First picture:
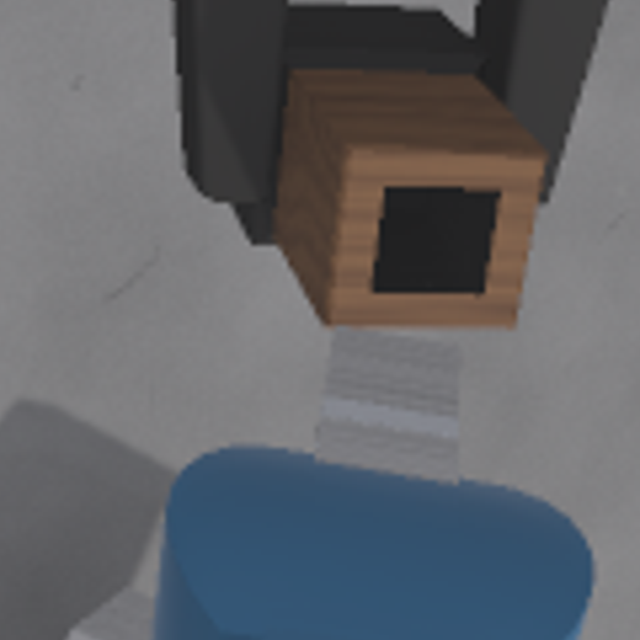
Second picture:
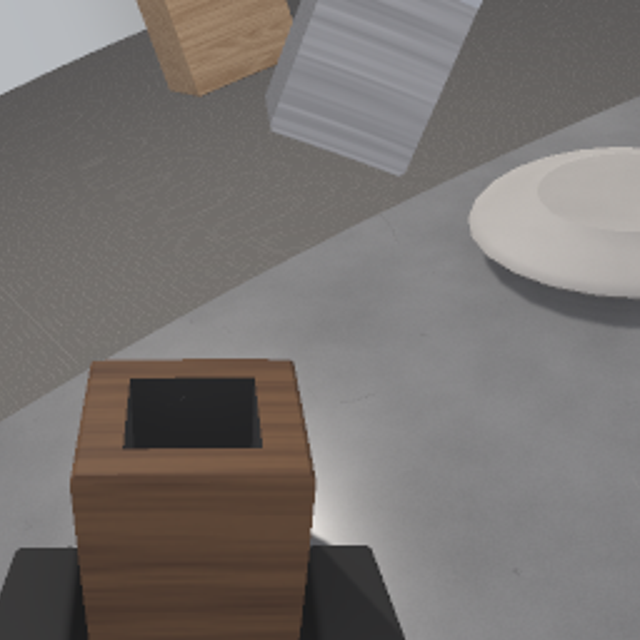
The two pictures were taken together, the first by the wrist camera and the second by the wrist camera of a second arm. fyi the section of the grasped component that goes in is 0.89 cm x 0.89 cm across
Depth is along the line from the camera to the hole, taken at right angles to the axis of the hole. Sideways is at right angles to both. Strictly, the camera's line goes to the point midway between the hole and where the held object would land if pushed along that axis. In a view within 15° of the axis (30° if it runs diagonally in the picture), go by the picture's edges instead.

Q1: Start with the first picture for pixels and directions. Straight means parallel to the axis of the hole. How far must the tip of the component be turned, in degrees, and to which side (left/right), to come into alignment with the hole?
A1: 14 degrees, left
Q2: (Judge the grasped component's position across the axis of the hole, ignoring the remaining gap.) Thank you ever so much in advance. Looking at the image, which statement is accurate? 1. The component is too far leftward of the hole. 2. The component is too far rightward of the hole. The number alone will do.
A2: 1
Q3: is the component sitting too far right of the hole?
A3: no
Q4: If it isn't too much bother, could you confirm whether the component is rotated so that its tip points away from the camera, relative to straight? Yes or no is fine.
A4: Yes
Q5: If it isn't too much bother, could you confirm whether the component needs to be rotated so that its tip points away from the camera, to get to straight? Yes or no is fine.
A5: No
